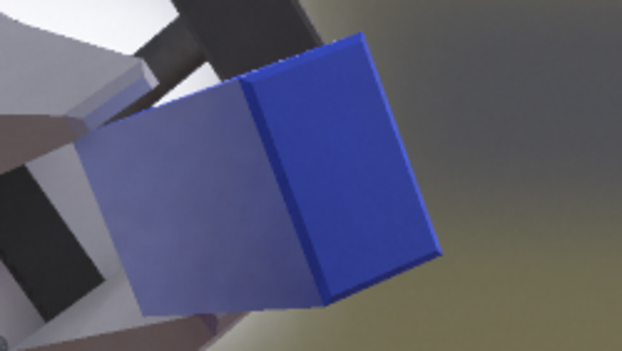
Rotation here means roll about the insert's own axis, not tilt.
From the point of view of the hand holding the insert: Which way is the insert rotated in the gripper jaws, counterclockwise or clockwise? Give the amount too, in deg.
Counterclockwise, 13 deg
